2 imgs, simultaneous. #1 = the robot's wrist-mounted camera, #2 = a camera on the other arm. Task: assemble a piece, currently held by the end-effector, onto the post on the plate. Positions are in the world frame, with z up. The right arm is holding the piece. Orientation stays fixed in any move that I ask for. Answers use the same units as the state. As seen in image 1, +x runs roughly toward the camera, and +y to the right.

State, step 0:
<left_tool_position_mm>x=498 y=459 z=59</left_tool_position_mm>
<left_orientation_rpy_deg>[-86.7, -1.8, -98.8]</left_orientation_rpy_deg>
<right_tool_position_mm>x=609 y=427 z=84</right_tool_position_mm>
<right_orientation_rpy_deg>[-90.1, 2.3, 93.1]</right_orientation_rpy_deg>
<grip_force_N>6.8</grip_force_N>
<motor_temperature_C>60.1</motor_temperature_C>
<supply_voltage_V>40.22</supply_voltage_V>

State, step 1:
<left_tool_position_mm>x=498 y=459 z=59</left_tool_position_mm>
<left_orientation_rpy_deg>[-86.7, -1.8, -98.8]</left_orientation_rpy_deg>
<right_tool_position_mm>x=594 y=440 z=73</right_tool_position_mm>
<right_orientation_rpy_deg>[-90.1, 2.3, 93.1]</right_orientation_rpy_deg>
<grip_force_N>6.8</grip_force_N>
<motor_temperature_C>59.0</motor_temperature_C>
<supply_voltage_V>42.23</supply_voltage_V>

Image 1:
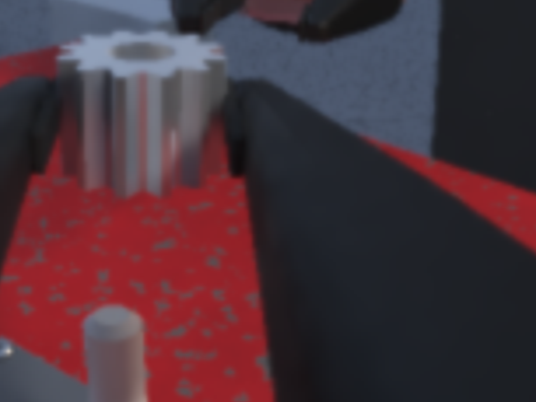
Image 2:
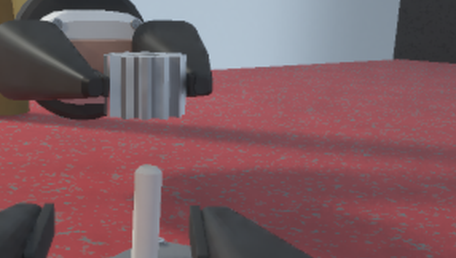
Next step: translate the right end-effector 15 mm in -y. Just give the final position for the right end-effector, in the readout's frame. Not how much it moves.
x=594 y=425 z=73
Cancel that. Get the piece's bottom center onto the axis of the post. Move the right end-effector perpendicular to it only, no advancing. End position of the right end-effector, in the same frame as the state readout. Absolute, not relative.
x=607 y=436 z=73
